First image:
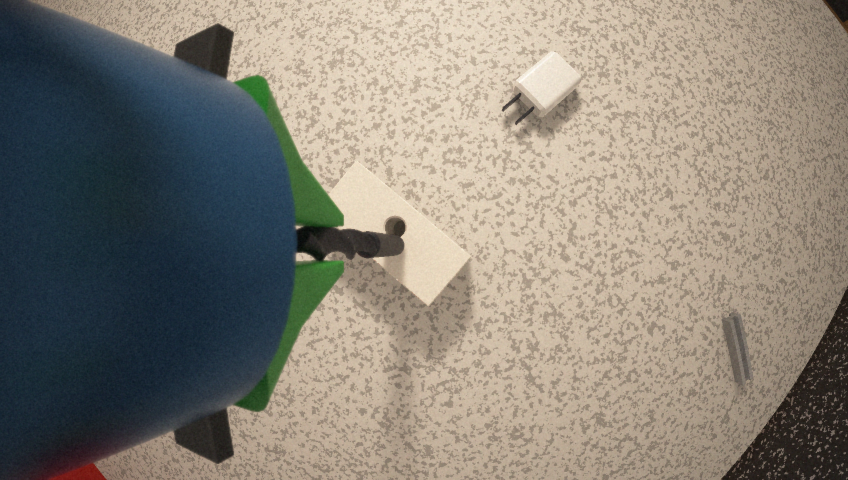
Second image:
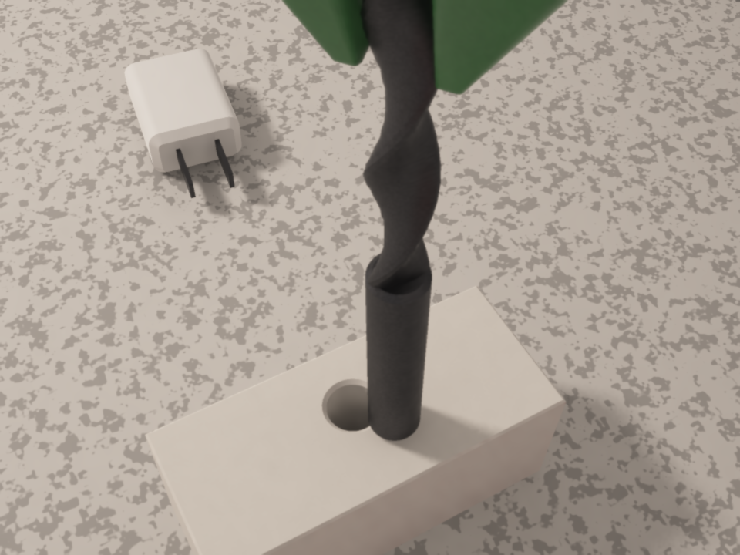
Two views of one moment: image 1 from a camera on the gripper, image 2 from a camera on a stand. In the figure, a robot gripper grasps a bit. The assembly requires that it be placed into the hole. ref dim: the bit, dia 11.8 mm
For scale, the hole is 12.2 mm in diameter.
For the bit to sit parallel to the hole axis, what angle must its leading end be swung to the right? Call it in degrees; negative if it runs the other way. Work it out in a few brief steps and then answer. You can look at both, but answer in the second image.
Leading end at (394, 418)
50 mm back along its center line: (398, 297)
If it were straight, that would be at (405, 287)
The difference has a component of 7.2 px to the left
At about 5.51 px/mm, that's 7.2 / 5.51 = 1.3 mm
Its rear end leans asin(1.3 / 50) = 1° that way, so its leading end points to the right
=> -1
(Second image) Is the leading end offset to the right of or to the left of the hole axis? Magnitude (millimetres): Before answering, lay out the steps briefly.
Leading end at (394, 418), hole at (352, 405)
Gap along the axis ≈ 0.4 mm
Pushed straight in, it lands at (394, 419)
Its miss has a component of 41.9 px to the right
Scale that way ≈ 4.4 px/mm
Offset = 41.9 / 4.4 = 9.5 mm
=> 9.5 mm right
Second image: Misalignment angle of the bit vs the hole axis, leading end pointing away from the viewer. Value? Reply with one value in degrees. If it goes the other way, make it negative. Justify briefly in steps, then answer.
If it were straight, the bit would be seen about 29° from end-on
It's seen about 26° from end-on
Its rear end leans 29 - 26 = 3° toward the viewer, so its leading end points away from the viewer
=> 3
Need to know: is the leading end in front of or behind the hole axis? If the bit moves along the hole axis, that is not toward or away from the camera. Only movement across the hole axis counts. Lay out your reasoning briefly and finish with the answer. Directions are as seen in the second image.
Leading end at (394, 418), hole at (352, 405)
Gap along the axis ≈ 0.4 mm
Pushed straight in, it lands at (394, 419)
Its miss has a component of 12.2 px toward the viewer
Scale that way ≈ 3.89 px/mm
Offset = 12.2 / 3.89 = 3.1 mm
=> In front
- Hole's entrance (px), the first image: (394, 227)
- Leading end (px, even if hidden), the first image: (394, 245)
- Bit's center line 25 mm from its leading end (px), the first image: (384, 245)
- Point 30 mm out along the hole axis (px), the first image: (385, 225)
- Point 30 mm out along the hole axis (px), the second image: (353, 332)
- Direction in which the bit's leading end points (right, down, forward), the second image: [0.00, 0.56, 0.83]
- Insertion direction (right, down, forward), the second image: [-0.03, 0.60, 0.80]
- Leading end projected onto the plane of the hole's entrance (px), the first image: (394, 245)
